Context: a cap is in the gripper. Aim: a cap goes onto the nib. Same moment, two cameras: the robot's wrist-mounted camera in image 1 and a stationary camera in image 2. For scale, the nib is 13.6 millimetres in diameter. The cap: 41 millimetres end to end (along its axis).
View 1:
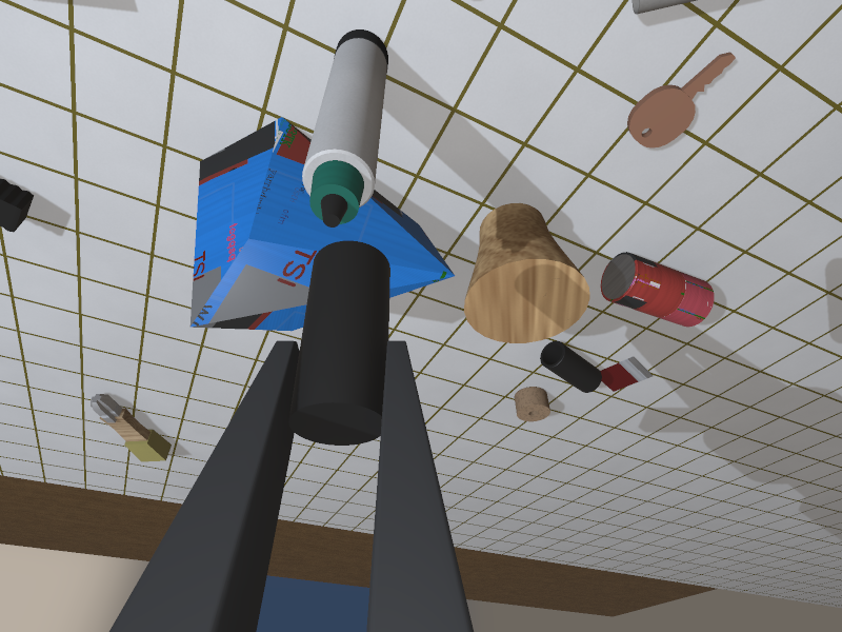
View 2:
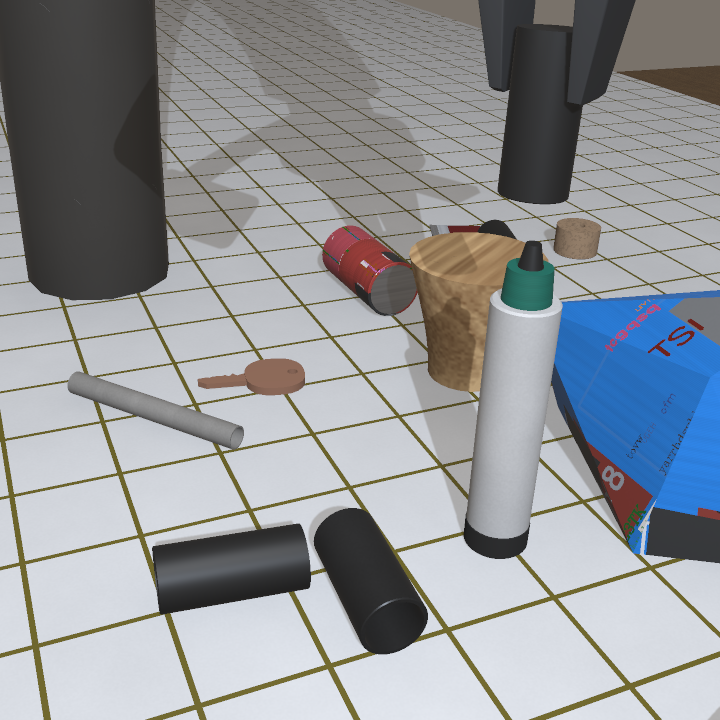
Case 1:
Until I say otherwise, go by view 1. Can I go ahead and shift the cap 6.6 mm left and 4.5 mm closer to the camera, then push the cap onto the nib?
No. Tilt the cap's rear end 3.0 deg closer to the camera, pivoting on its leading end. Then make that move, and push it straight on.
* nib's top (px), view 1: [331, 220]
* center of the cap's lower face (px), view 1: [352, 267]
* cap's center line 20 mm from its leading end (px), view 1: [346, 336]
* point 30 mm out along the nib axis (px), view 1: [313, 313]
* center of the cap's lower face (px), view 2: [532, 194]
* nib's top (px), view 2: [533, 243]
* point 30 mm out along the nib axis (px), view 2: [549, 125]
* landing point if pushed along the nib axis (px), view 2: [527, 232]
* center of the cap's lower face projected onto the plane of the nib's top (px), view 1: [355, 239]
